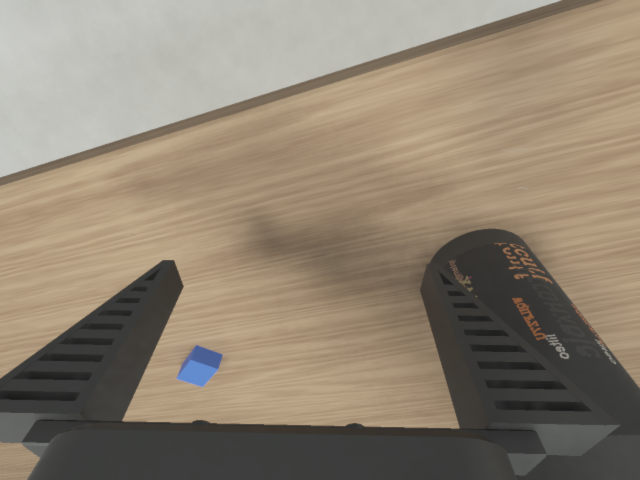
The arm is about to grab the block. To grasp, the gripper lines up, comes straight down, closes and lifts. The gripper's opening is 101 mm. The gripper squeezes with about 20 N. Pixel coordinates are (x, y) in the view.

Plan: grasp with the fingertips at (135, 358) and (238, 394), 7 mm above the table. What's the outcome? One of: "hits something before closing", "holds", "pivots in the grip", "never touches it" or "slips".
holds
